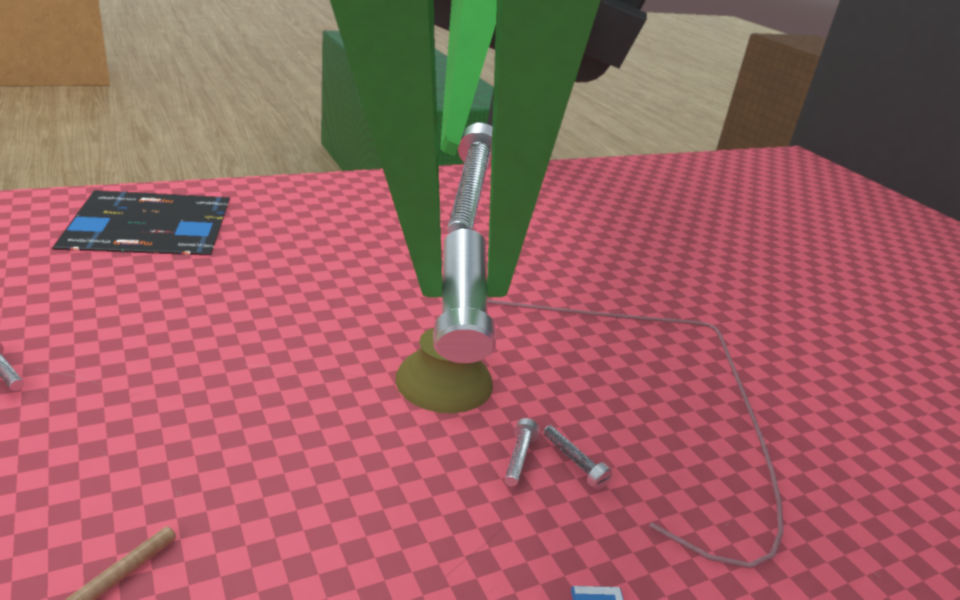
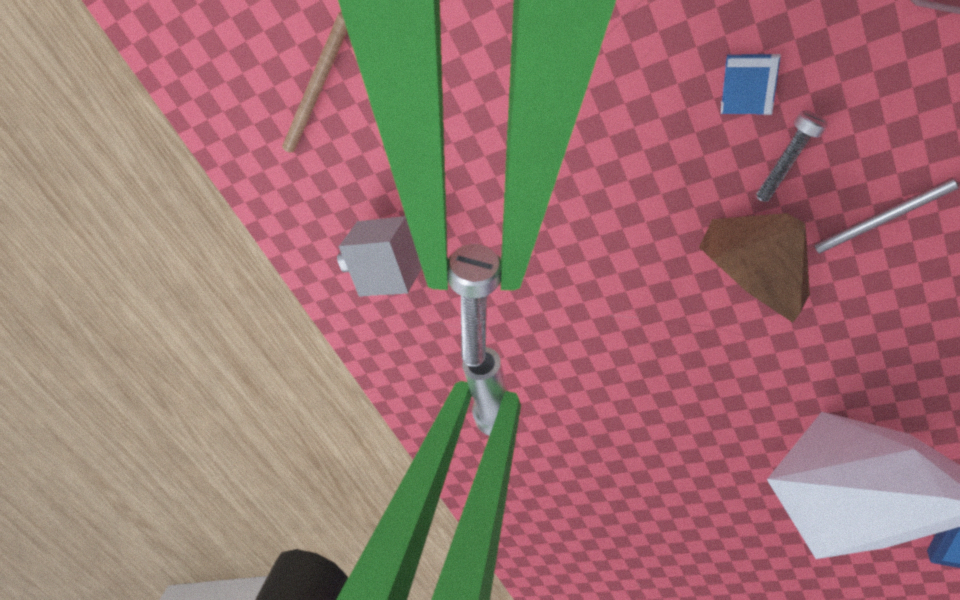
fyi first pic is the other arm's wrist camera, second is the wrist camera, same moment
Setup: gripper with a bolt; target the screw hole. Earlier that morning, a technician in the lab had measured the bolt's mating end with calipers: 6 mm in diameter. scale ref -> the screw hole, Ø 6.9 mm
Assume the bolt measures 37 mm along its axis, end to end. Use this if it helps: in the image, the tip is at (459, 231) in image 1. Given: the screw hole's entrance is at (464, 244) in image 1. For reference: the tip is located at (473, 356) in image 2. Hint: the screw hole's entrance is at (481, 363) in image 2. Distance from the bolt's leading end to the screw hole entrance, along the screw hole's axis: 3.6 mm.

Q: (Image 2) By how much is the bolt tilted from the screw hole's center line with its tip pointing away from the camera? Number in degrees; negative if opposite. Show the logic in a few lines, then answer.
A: Tip at (473, 356)
30 mm back along its center line: (474, 283)
If it were straight, that would be at (451, 283)
The difference has a component of 4.8 px nearer to the camera
At about 3.62 px/mm, that's 4.8 / 3.62 = 1.3 mm
Its back end leans asin(1.3 / 30) = 2° that way, so its tip points further from the camera
=> 2
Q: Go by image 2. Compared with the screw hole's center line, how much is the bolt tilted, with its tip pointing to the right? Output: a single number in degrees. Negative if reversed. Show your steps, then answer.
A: Tip at (473, 356)
30 mm back along its center line: (474, 283)
If it were straight, that would be at (451, 283)
The difference has a component of 22.3 px to the right
At about 4.64 px/mm, that's 22.3 / 4.64 = 4.8 mm
Its back end leans asin(4.8 / 30) = 9° that way, so its tip points to the left
=> -9
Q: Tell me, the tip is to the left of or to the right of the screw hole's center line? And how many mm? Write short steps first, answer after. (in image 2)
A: Tip at (473, 356), screw hole at (481, 363)
Gap along the axis ≈ 3.6 mm
Pushed straight in, it lands at (475, 364)
Its miss has a component of 5.6 px to the left
Scale that way ≈ 3.98 px/mm
Offset = 5.6 / 3.98 = 1.4 mm
=> 1.4 mm left
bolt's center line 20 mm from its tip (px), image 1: (472, 179)
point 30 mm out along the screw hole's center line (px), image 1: (464, 161)
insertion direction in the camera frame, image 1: [0.01, 0.76, -0.65]
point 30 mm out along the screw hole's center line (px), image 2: (460, 292)
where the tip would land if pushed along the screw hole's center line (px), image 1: (459, 242)
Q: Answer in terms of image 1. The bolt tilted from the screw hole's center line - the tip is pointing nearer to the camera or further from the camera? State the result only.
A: nearer
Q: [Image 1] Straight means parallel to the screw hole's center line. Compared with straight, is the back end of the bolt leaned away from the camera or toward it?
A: Away from the camera
